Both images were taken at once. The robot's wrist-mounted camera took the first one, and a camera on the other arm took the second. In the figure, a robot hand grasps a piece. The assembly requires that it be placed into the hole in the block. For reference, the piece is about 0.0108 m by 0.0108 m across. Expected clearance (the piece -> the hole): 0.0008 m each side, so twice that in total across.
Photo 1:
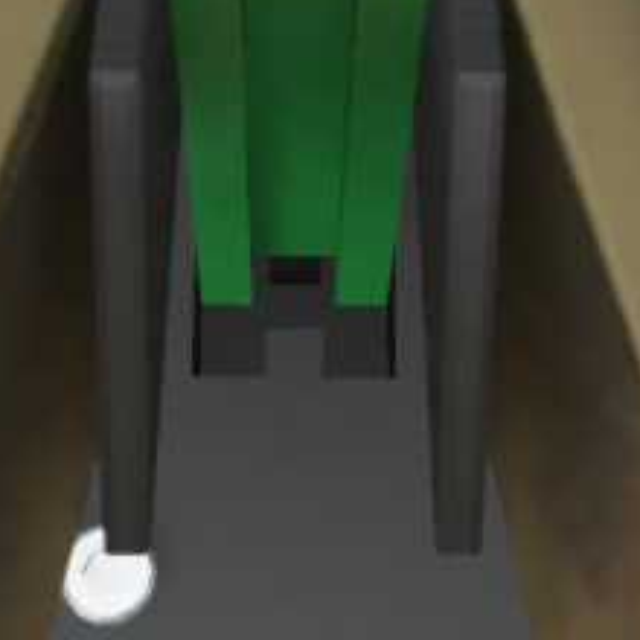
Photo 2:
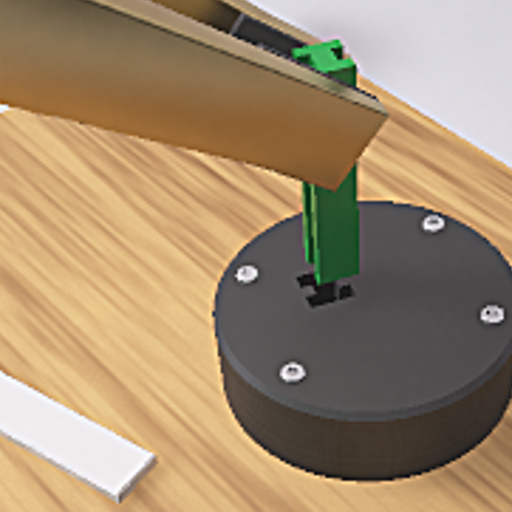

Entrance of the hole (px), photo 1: [294, 277]
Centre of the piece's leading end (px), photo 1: [295, 215]
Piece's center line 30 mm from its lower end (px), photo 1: [297, 50]
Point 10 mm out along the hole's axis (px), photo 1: [295, 234]
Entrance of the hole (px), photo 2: [325, 286]
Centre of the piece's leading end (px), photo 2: [332, 265]
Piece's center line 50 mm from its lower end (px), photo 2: [325, 101]
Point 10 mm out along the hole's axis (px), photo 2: [324, 257]
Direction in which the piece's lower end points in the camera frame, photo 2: [0.03, 0.66, 0.75]
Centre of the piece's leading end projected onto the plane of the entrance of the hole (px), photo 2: [333, 284]
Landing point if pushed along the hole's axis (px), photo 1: [294, 243]
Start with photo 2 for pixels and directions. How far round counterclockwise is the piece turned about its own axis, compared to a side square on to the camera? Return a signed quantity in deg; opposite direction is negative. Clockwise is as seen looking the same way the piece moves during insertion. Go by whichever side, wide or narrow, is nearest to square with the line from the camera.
18
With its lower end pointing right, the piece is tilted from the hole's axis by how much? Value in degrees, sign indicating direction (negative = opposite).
0
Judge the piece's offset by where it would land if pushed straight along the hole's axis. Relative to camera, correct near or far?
Near
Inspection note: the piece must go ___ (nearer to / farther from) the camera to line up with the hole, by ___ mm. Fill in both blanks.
Nearer to, 1 mm
